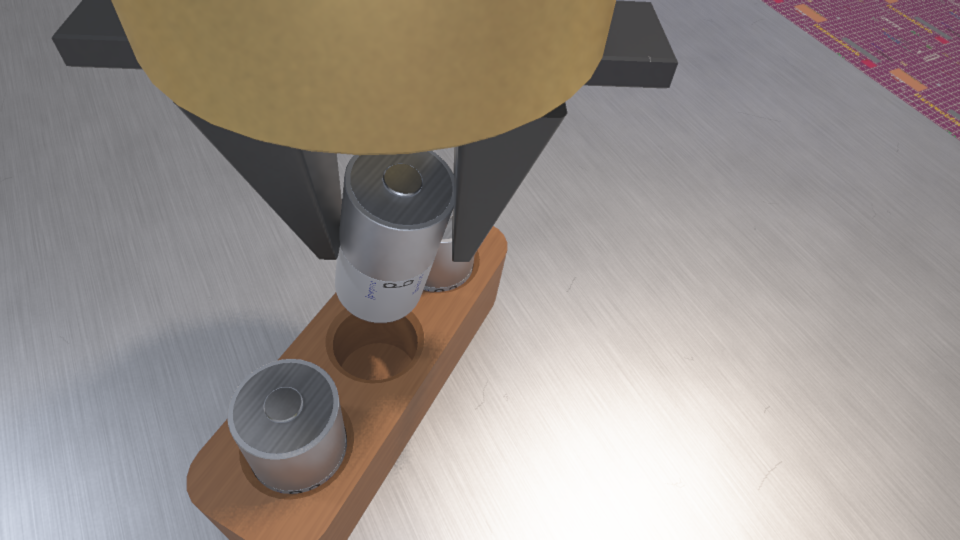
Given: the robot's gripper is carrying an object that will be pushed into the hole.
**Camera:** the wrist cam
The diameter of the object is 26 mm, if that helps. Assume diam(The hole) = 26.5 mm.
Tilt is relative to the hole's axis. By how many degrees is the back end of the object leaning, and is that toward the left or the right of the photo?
7°, toward the right.

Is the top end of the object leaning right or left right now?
Right

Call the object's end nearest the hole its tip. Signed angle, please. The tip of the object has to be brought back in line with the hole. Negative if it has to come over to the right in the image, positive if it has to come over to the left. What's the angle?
-7°

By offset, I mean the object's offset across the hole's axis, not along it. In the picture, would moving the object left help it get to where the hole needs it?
Yes

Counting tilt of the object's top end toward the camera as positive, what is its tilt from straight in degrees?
8°

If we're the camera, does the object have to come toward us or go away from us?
toward us
